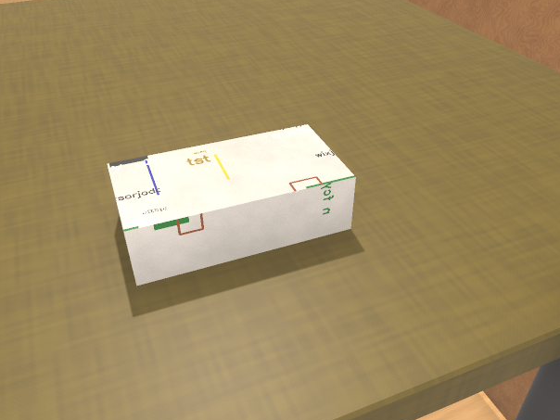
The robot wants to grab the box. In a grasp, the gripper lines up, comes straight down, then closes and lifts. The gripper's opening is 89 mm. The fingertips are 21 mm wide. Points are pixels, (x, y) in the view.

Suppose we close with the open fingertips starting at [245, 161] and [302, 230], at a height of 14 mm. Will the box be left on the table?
No
